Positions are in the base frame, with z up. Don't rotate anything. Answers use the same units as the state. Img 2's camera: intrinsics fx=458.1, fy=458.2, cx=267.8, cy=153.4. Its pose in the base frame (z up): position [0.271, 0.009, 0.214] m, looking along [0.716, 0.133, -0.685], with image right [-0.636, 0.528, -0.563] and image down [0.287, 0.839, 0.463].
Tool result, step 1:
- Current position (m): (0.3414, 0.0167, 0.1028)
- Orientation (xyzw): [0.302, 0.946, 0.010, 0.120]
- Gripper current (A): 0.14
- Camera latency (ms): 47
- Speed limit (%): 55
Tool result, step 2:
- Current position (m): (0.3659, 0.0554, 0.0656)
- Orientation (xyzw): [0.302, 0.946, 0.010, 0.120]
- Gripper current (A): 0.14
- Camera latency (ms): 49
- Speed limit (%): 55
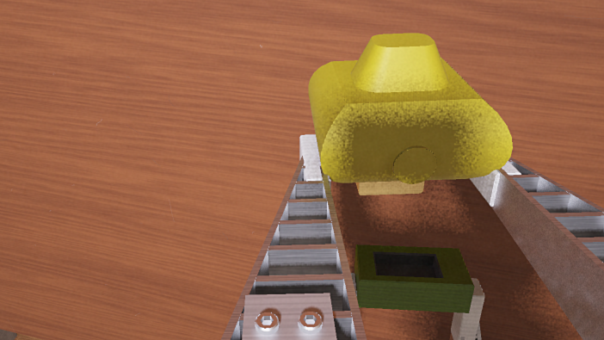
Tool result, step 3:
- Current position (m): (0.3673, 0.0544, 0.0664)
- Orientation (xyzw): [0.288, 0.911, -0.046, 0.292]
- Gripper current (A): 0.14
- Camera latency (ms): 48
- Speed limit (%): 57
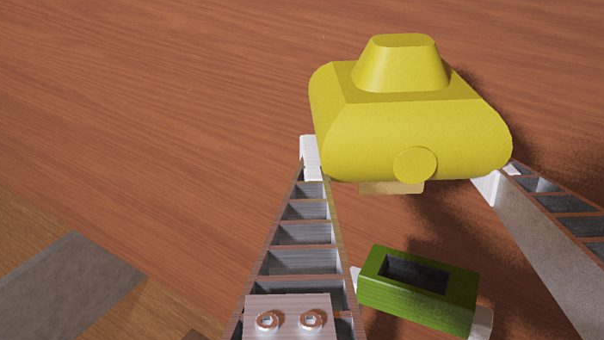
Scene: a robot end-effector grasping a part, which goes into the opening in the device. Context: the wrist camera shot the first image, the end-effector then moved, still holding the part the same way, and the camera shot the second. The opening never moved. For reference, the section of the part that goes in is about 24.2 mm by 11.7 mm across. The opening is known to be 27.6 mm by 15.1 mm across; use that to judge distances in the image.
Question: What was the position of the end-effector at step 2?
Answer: (0.3659, 0.0554, 0.0656)
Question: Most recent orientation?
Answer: [0.288, 0.911, -0.046, 0.292]
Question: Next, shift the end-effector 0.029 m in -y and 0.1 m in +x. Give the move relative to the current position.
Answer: (0.1000, -0.0290, 0.0000)
